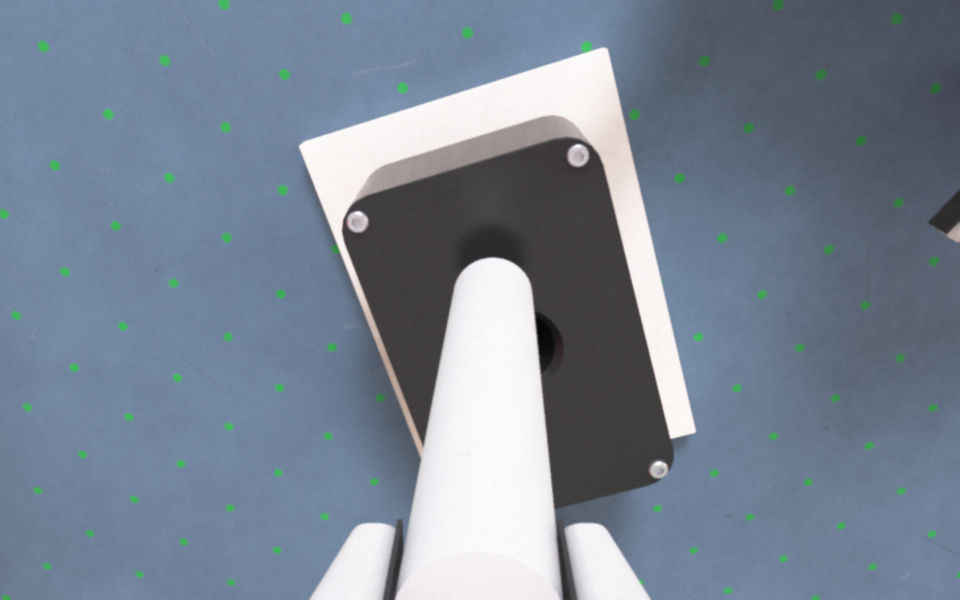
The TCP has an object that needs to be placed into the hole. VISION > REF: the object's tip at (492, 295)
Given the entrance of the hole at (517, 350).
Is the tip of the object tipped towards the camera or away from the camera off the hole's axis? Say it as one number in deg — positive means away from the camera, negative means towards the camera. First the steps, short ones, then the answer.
Tip at (492, 295)
50 mm back along its center line: (488, 391)
If it were straight, that would be at (497, 398)
The difference has a component of 7.0 px towards the camera
At about 5.03 px/mm, that's 7.0 / 5.03 = 1.4 mm
Its back end leans asin(1.4 / 50) = 2° that way, so its tip points away from the camera
Answer: +2
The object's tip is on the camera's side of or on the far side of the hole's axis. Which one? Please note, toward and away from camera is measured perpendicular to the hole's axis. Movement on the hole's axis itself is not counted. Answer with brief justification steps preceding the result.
Tip at (492, 295), hole at (517, 350)
Gap along the axis ≈ 14.7 mm
Pushed straight in, it lands at (491, 274)
Its miss has a component of 77.6 px towards the camera
Scale that way ≈ 3.53 px/mm
Offset = 77.6 / 3.53 = 22.0 mm
Answer: camera's side
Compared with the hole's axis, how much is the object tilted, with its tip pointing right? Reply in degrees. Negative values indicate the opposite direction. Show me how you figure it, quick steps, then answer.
Tip at (492, 295)
50 mm back along its center line: (488, 391)
If it were straight, that would be at (497, 398)
The difference has a component of 8.2 px left
At about 5.69 px/mm, that's 8.2 / 5.69 = 1.4 mm
Its back end leans asin(1.4 / 50) = 2° that way, so its tip points right
Answer: +2
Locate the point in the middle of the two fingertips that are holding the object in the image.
(480, 549)
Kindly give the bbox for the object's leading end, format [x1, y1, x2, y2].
[453, 258, 531, 331]
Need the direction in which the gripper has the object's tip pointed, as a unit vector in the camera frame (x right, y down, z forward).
[0.03, -0.34, 0.94]
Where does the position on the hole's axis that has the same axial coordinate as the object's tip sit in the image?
(520, 376)
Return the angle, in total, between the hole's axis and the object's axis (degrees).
2°
